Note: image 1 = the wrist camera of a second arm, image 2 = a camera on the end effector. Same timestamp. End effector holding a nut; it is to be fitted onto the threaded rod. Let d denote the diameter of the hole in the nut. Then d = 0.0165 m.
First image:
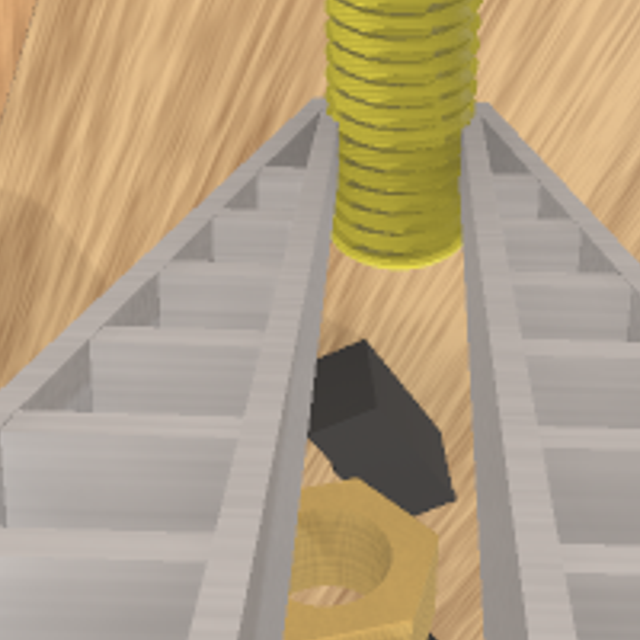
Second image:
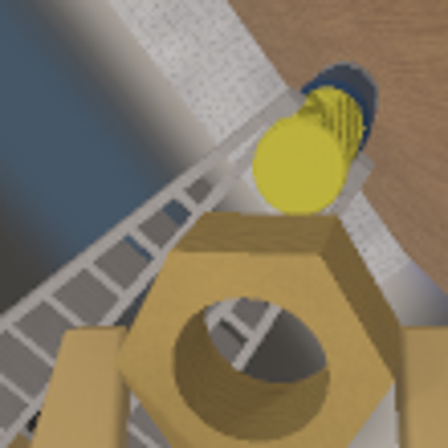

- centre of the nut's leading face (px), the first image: (326, 555)
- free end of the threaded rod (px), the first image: (397, 230)
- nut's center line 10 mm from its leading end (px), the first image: (325, 614)
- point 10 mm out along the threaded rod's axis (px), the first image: (396, 301)
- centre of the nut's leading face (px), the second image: (274, 320)
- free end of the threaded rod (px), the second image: (299, 169)
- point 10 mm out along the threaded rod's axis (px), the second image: (291, 181)
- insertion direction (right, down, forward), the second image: [0.16, -0.42, 0.90]
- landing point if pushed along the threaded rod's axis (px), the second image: (314, 224)
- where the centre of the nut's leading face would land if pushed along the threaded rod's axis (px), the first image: (323, 254)

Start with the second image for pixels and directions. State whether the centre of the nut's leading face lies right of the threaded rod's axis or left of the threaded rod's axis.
right

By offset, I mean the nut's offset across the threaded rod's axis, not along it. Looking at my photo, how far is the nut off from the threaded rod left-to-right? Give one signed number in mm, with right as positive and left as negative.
+2.7 mm

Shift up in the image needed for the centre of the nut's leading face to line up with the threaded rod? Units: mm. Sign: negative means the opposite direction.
8.8

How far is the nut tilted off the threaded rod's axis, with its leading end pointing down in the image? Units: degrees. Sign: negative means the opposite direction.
-3.3

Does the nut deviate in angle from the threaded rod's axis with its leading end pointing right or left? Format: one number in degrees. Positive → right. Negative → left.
2.4
